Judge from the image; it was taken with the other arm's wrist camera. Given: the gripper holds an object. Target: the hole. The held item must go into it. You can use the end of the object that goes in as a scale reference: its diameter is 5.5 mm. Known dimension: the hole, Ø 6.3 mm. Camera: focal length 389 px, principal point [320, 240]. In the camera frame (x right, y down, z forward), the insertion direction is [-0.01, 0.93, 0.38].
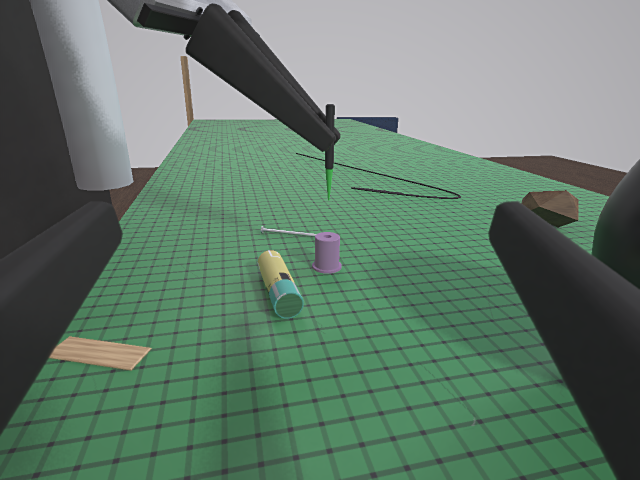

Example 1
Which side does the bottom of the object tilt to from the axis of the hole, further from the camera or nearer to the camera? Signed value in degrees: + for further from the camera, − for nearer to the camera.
0
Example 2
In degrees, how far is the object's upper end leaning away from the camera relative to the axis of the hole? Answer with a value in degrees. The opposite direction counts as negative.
0
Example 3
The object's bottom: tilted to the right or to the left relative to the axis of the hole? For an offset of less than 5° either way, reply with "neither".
neither
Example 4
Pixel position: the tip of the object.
[328, 200]
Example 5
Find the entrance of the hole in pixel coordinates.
[327, 236]
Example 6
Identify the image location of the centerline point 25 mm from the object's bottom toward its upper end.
[329, 166]
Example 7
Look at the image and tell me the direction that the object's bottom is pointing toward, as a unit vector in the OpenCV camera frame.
[-0.01, 0.93, 0.37]
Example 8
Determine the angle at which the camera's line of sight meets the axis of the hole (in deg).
68
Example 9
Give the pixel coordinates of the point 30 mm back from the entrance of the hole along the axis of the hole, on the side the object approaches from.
[328, 198]
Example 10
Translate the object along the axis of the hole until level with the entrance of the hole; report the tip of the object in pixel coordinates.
[327, 236]
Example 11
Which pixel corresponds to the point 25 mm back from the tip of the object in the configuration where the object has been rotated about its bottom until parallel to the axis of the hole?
[329, 166]
